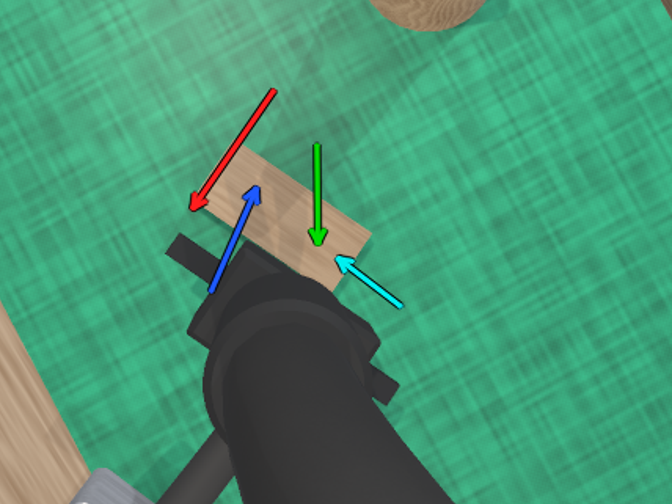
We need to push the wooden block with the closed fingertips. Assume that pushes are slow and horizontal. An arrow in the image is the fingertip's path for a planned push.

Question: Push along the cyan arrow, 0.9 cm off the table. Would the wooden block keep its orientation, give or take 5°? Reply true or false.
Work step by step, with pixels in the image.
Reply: The push goes from (400, 306) to (338, 258).
In the image, it goes mostly left.
The center of mass is at (281, 215).
The push's line passes through the center of mass.
Pushing left, through the center of mass, slides it with almost no turn.
Answer: true
